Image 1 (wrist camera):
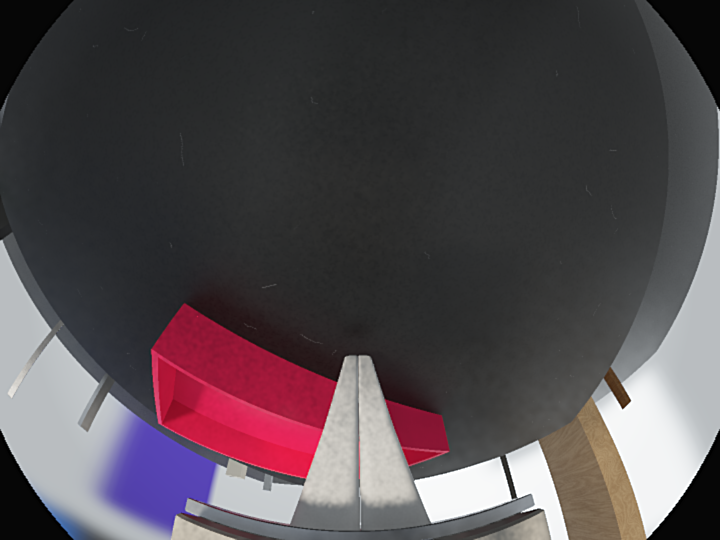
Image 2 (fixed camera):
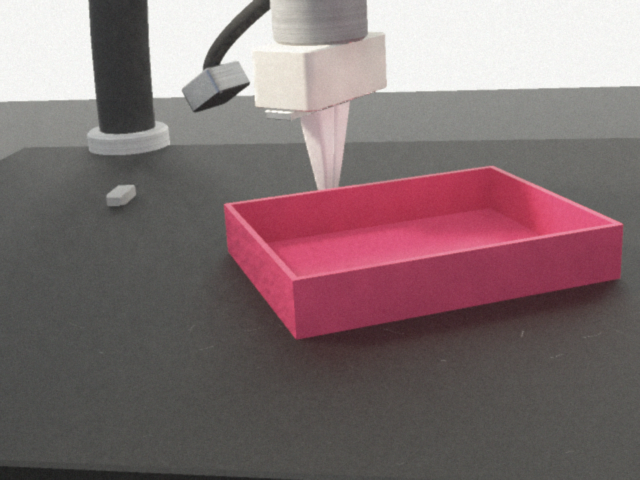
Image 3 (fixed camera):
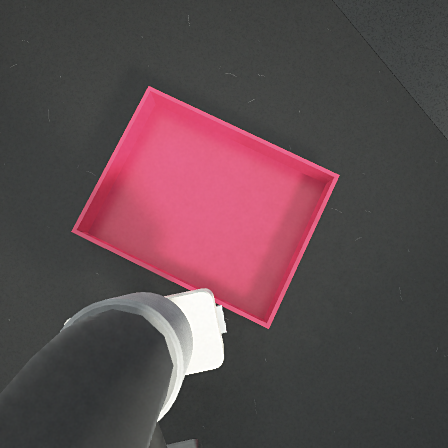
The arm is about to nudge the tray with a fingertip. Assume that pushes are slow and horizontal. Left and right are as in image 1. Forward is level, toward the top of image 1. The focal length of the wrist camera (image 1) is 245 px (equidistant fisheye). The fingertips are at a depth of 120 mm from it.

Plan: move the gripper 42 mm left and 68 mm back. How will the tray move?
It slides along with almost no turn.
